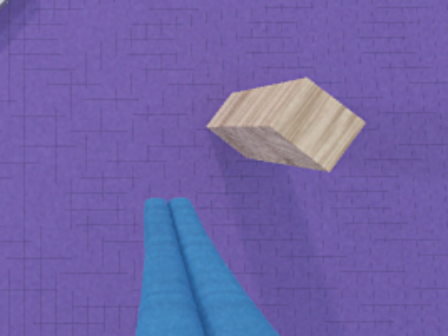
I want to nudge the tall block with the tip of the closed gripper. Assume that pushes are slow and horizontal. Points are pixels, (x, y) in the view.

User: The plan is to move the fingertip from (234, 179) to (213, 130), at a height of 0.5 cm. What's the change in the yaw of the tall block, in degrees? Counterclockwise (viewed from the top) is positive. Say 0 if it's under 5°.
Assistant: -21
